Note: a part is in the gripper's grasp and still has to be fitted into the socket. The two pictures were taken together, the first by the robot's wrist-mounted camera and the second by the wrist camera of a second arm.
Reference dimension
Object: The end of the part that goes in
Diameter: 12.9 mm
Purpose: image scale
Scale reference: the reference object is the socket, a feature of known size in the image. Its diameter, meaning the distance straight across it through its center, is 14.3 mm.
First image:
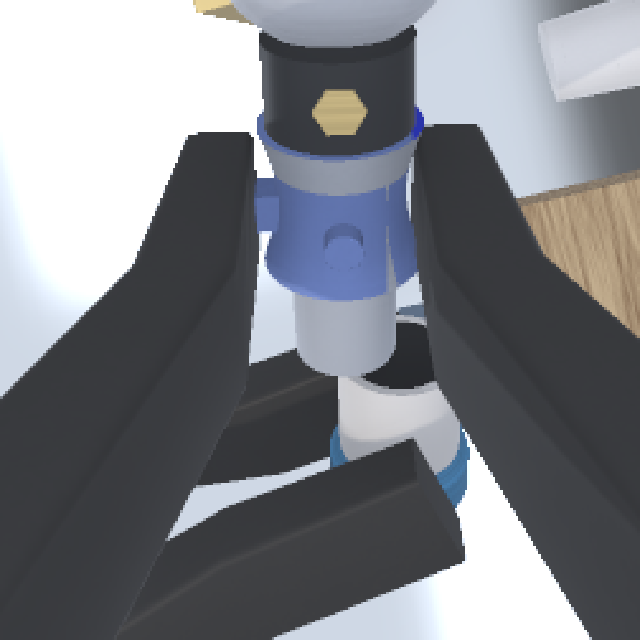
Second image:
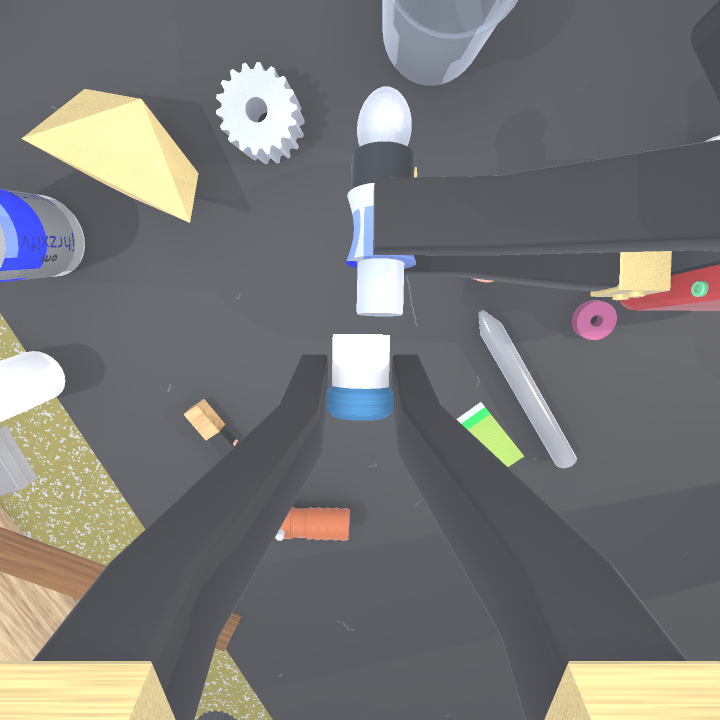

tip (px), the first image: [345, 345]
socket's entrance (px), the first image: [399, 353]
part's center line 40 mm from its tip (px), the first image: [337, 57]
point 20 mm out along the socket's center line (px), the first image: [399, 227]
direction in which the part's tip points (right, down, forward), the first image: [0.04, 0.89, 0.46]
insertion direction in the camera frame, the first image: [0.04, 0.89, 0.46]
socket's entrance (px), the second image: [361, 334]
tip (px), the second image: [379, 314]
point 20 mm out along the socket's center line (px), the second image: [362, 266]
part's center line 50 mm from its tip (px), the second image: [384, 130]
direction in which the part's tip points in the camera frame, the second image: [-0.02, 1.00, 0.03]
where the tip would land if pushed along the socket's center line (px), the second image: [379, 334]
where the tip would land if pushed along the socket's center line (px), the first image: [346, 378]
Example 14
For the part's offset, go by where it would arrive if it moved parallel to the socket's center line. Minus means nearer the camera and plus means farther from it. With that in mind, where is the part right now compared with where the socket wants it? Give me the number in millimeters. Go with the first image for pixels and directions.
-5.2 mm
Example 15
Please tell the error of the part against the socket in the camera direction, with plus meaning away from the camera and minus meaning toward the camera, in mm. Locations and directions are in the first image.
-5.2 mm
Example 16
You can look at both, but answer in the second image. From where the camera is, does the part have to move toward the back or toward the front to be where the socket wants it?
back
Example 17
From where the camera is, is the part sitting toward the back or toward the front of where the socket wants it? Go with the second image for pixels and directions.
front
